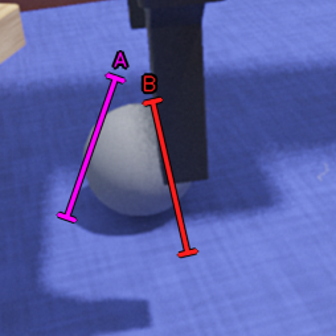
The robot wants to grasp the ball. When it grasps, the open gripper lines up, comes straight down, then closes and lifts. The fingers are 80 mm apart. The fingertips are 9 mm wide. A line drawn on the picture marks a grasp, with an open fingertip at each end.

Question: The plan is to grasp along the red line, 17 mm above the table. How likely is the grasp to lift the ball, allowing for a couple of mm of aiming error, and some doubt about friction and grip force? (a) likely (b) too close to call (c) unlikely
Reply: a
